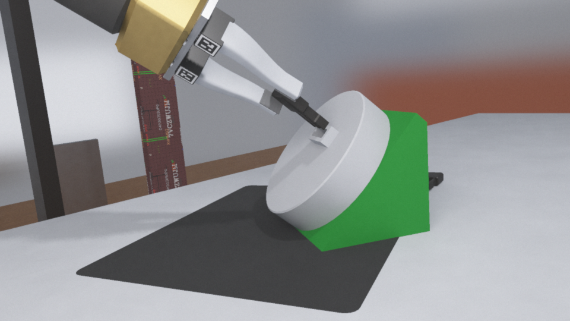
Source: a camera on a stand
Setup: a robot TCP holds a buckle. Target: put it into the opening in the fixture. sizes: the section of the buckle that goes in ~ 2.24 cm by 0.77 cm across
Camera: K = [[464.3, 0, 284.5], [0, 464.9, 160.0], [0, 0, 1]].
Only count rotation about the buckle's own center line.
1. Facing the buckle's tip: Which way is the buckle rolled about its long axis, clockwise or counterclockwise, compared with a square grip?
Counterclockwise
